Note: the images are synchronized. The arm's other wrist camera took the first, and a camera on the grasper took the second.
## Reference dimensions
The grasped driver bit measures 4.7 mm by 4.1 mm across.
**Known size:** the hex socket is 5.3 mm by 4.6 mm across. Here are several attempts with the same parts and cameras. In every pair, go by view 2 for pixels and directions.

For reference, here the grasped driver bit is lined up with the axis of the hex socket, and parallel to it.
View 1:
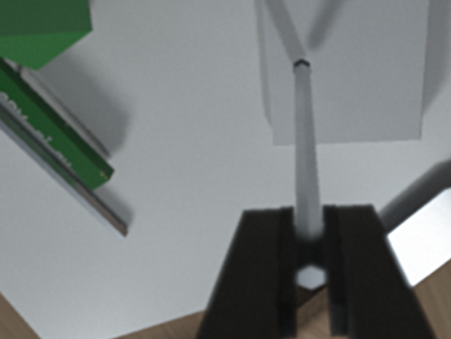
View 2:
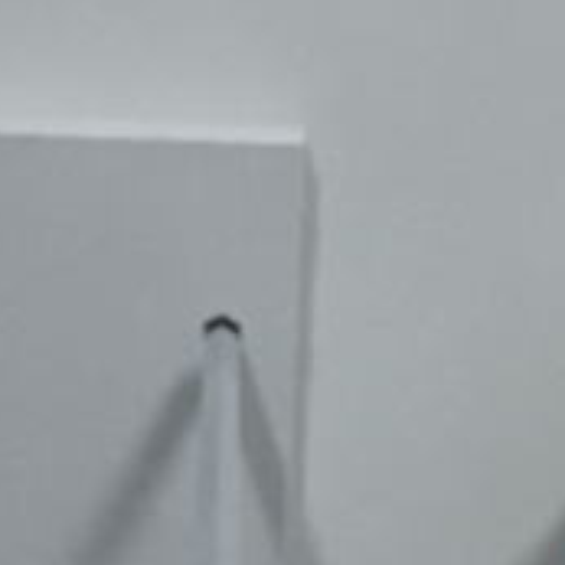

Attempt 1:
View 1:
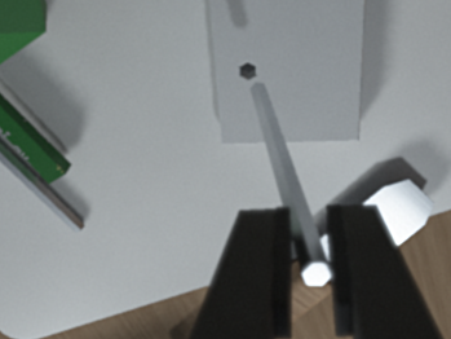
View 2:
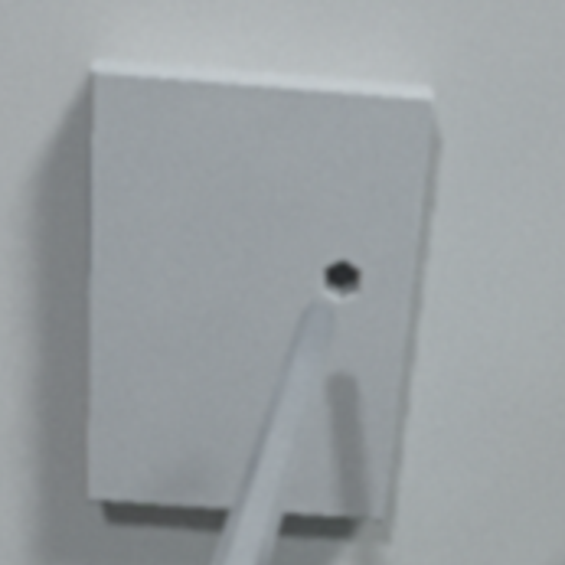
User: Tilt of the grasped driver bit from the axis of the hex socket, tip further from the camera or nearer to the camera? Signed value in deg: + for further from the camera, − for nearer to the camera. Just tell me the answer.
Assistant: -1

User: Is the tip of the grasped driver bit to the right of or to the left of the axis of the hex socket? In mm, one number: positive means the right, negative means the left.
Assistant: -3.5
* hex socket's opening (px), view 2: (341, 281)

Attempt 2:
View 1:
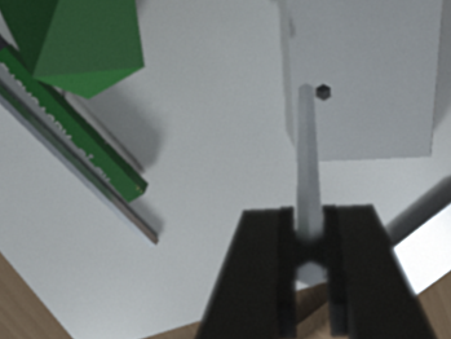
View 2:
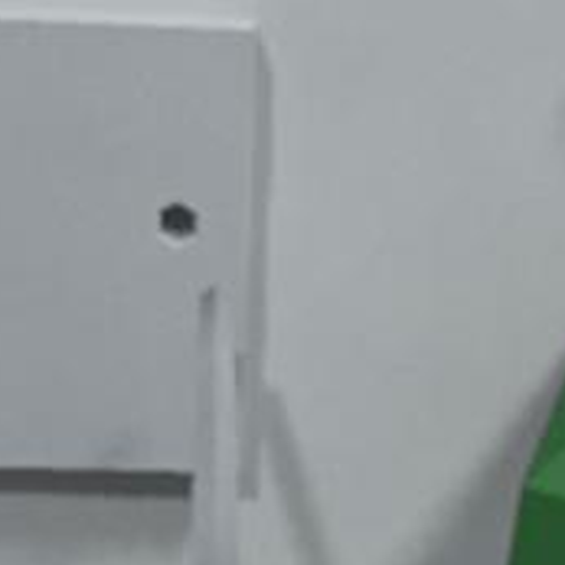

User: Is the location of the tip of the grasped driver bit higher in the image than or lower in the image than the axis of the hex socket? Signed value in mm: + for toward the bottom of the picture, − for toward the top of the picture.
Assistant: +6.5

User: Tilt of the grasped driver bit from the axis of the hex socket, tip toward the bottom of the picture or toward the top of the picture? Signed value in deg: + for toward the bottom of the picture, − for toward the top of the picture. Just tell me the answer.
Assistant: -4

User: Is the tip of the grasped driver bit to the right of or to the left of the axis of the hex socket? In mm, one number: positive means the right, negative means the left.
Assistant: +5.1
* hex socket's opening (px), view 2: (177, 224)

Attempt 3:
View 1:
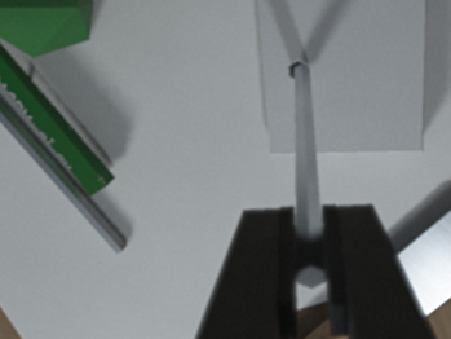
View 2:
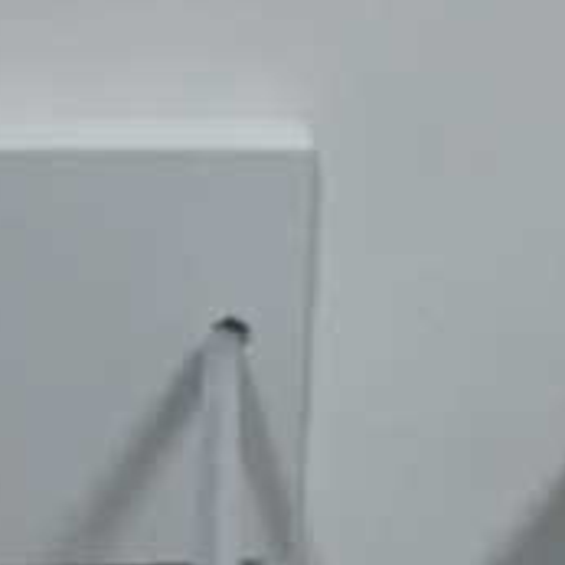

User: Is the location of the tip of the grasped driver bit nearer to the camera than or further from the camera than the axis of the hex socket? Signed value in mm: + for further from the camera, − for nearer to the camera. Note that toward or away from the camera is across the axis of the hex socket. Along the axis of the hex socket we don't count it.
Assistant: -0.2

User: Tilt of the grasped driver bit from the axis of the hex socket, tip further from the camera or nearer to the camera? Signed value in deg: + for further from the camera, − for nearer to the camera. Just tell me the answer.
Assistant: +9

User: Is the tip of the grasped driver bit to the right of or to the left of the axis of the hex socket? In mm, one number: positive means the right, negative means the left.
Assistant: -1.2
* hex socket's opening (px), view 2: (230, 337)

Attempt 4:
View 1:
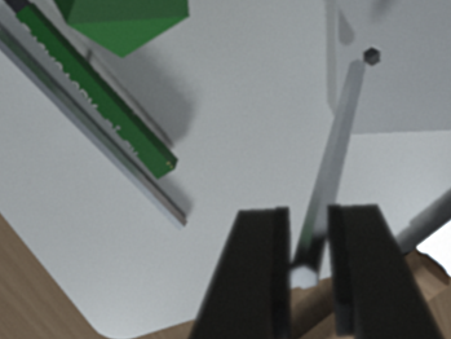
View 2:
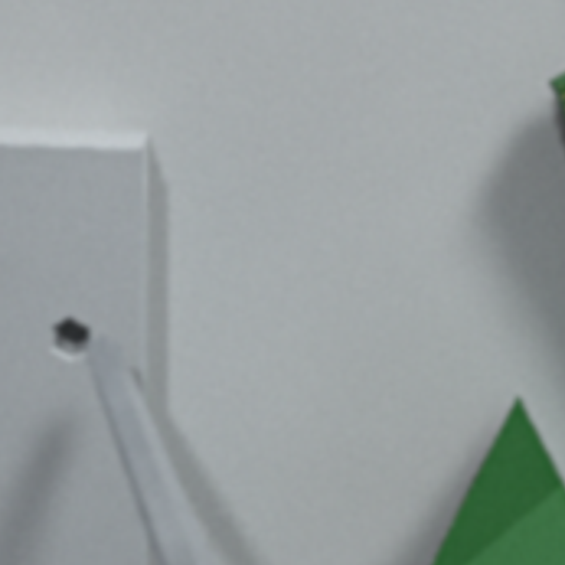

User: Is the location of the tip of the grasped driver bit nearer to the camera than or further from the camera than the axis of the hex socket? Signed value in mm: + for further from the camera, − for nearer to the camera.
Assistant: -1.8

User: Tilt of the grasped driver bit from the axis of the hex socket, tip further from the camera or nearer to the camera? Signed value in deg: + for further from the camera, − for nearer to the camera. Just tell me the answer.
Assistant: +4

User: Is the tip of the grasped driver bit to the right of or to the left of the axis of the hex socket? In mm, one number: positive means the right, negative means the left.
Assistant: +4.4
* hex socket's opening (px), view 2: (70, 339)

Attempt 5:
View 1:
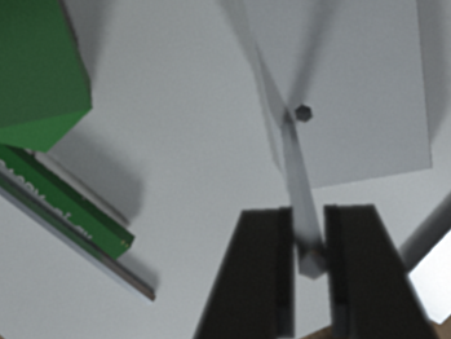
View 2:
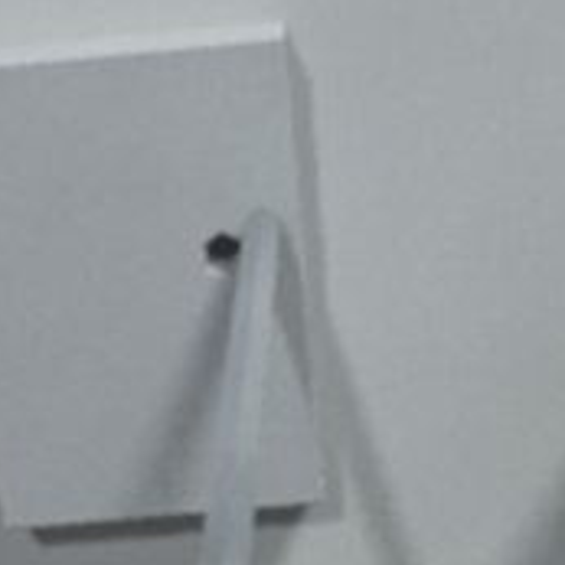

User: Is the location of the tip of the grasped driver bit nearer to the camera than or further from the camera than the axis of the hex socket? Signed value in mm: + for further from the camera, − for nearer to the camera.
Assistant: -4.4

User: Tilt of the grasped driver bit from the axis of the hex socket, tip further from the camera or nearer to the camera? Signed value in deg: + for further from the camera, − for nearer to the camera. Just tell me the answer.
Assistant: -9

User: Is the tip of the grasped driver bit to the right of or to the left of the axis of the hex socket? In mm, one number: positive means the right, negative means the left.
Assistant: +4.5
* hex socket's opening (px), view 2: (224, 255)
